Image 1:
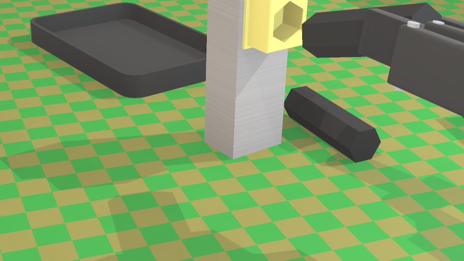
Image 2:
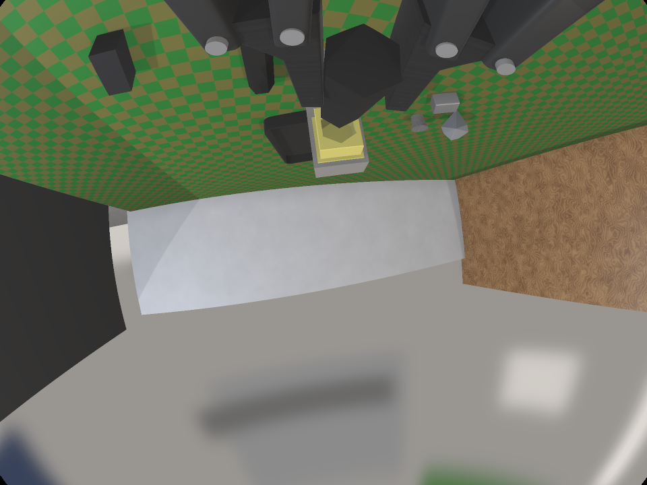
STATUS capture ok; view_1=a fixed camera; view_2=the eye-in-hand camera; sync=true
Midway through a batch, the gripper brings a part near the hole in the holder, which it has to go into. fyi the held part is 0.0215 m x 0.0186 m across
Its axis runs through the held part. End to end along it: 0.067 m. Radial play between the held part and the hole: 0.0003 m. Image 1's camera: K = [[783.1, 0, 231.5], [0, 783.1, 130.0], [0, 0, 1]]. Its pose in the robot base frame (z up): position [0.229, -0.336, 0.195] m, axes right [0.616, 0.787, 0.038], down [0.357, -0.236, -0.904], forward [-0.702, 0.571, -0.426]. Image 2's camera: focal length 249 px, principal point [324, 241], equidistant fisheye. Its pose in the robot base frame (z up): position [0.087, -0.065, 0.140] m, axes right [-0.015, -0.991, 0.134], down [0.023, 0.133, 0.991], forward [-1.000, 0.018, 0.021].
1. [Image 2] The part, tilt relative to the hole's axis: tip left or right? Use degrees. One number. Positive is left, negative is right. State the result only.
4
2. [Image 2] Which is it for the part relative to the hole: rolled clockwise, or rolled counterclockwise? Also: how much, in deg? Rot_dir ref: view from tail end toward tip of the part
Clockwise, 8°
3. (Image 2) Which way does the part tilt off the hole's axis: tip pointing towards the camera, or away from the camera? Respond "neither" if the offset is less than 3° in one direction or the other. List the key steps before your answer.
Tip at [339, 107]
50 mm back along its center line: [354, 77]
If it were straight, that would be at [345, 38]
The difference has a component of 33.2 px towards the camera
At about 2.2 px/mm, that's 33.2 / 2.2 = 15.1 mm
Its tail end leans asin(15.1 / 50) = 18° that way, so its tip points away from the camera
Answer: Away
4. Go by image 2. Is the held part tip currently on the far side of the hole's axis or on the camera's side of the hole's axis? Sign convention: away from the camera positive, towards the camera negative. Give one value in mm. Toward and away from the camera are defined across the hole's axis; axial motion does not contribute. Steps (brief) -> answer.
Image 2: tip at [339, 107], hole at [338, 125]
Image 1: tip at [316, 35], hole at [288, 22]
Let g be the gap along the axis, d the offset away from image 2's camera, and s the offset to the right in image 2
s ≈ -0.3 mm
In image 2 it looks 9.4 mm out along the axis: 0.43 g + 0.9 d = 9.4
In image 1 it looks 14.9 mm out along the axis: 0.72 g + 0.14 d - 0.69 s = 14.9
Solving: g = 20.3 mm, d = 0.8 mm
Answer: 0.8
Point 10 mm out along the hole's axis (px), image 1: [301, 27]
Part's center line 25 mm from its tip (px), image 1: [354, 33]
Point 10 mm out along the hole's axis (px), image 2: [339, 118]
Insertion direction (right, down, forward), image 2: [0.01, -0.02, 1.00]
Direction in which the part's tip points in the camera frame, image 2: [-0.03, -0.33, 0.94]
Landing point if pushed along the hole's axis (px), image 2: [338, 124]
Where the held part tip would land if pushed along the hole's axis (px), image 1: [288, 24]
